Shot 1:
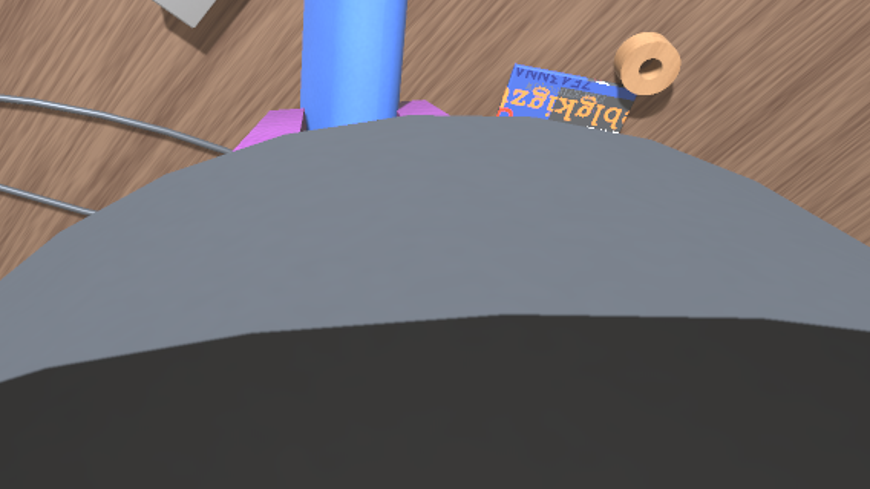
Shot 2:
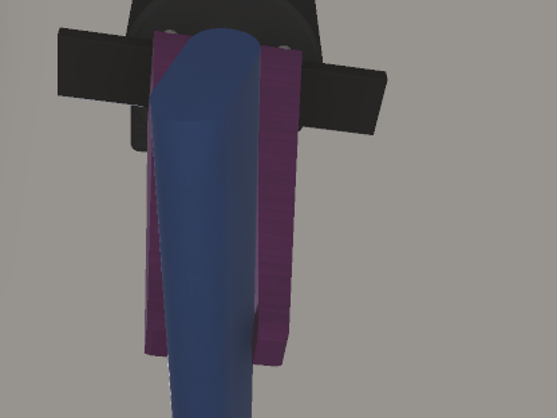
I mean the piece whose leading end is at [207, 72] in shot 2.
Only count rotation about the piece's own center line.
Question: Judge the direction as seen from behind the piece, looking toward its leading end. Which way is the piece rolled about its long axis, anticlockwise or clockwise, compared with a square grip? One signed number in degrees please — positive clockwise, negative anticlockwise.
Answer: -17.6
